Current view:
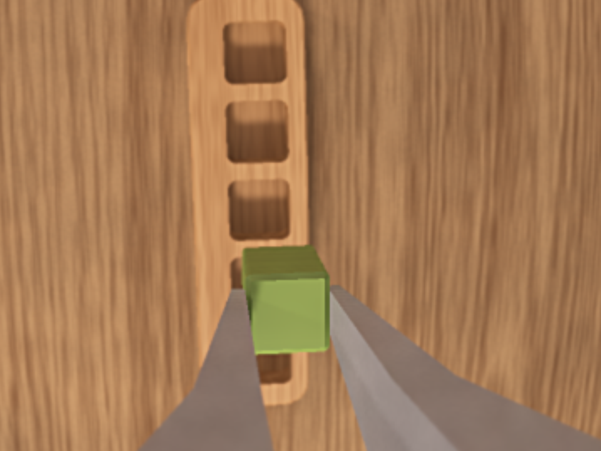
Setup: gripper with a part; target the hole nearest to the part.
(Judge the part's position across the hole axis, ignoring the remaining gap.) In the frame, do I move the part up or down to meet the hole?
up

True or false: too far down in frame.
True

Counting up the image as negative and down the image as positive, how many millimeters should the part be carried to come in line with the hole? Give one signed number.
-1 mm
